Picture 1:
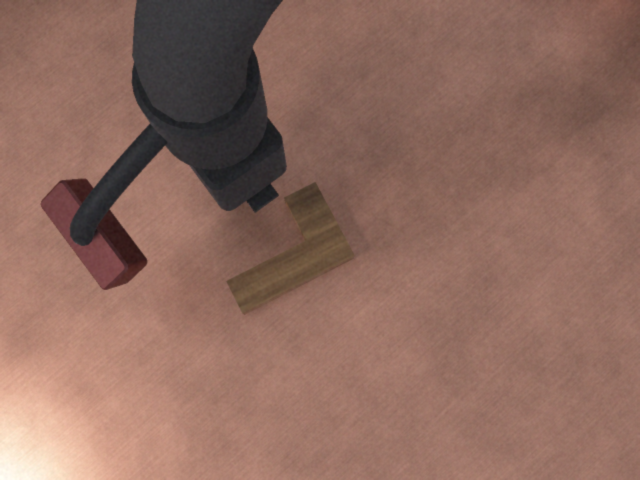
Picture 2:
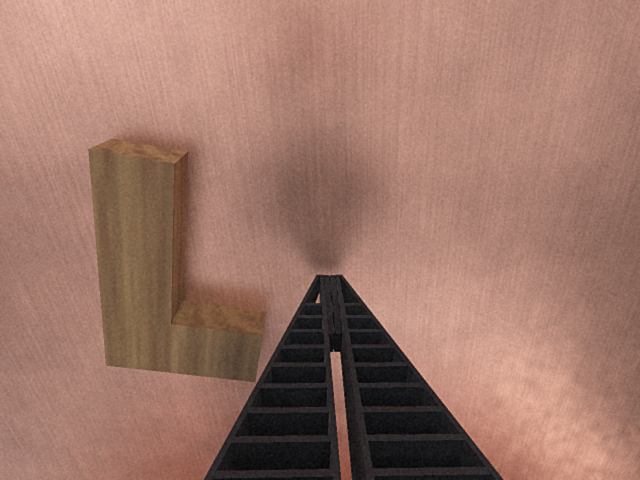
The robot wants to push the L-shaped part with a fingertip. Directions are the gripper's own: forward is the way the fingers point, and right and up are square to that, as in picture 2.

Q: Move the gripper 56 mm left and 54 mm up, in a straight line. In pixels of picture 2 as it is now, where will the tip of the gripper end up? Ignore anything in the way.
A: (179, 157)

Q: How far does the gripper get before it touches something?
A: About 68 mm

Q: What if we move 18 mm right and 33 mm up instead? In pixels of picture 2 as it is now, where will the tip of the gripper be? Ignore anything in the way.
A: (377, 214)

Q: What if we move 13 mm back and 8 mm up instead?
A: (331, 285)

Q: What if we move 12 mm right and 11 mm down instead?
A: (356, 305)
